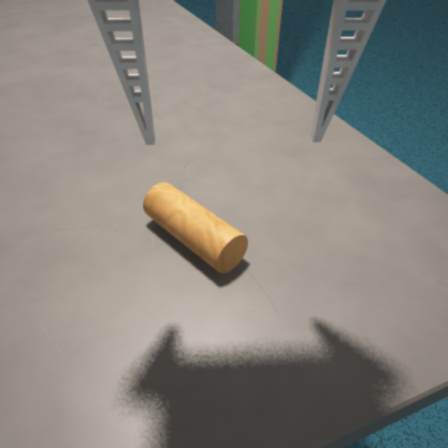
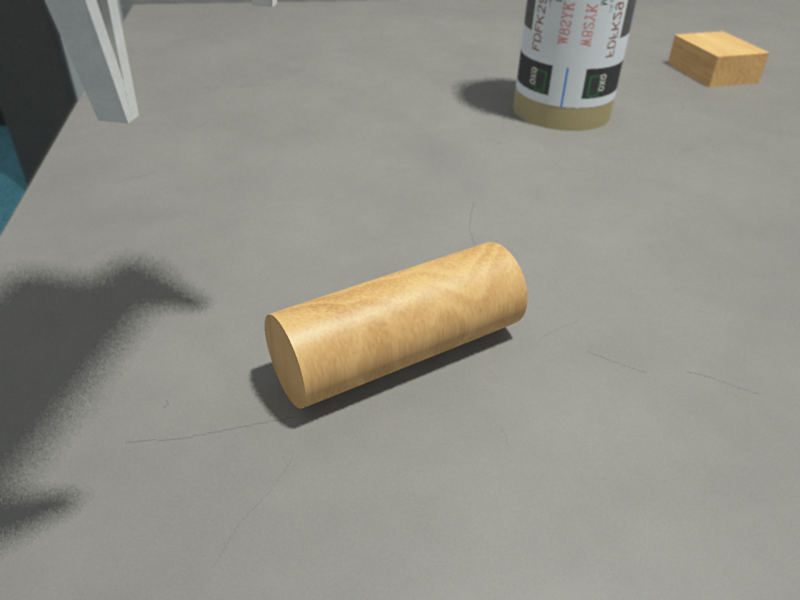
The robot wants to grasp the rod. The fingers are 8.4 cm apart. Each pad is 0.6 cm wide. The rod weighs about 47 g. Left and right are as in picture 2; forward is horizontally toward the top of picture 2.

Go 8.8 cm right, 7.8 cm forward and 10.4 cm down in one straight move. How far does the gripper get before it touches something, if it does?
About 12.7 cm
